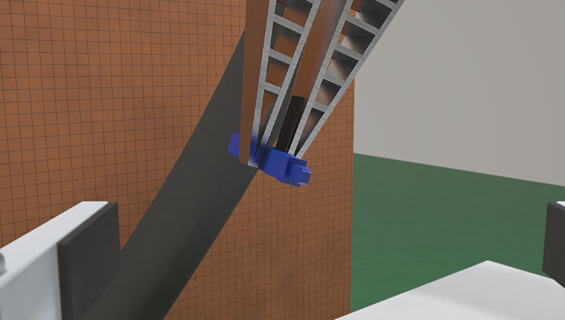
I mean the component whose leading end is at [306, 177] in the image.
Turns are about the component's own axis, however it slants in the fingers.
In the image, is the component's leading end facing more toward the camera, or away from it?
Toward
